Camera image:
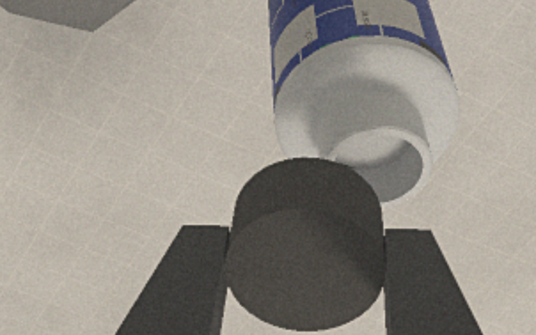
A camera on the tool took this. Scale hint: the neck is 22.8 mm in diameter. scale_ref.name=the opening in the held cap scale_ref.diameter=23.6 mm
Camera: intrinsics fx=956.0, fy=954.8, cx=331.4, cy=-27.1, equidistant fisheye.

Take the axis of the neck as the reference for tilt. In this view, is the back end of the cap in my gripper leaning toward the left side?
Yes
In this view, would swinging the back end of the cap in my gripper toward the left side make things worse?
Yes
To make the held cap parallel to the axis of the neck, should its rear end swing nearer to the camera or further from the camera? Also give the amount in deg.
further, 9 degrees
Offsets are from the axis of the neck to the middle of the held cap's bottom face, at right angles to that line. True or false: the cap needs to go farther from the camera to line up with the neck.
True
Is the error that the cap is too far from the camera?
No
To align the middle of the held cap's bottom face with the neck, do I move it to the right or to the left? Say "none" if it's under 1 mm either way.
right
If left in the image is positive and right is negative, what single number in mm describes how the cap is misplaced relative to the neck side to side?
+14.3 mm
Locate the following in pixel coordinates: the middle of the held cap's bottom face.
(308, 218)
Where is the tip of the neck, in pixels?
(377, 170)
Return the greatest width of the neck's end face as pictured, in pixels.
108 px
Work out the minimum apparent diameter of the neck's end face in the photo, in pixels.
79 px
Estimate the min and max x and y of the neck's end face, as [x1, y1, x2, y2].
[323, 128, 430, 209]
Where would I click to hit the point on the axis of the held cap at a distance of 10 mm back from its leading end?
(306, 252)
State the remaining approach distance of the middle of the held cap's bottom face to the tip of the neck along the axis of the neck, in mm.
20.8 mm
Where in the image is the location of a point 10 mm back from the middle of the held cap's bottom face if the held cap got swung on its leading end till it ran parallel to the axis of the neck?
(311, 259)
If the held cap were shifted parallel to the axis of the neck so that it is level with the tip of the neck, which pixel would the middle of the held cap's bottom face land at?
(301, 144)
